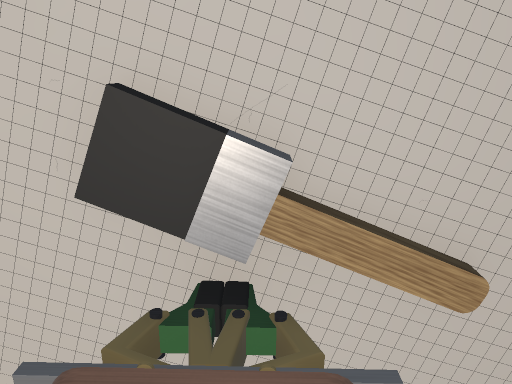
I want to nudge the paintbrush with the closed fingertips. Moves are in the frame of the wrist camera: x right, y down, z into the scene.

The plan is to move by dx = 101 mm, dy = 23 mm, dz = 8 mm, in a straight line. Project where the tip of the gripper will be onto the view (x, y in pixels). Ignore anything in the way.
(452, 343)

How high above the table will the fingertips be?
7 mm

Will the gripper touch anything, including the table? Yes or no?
No
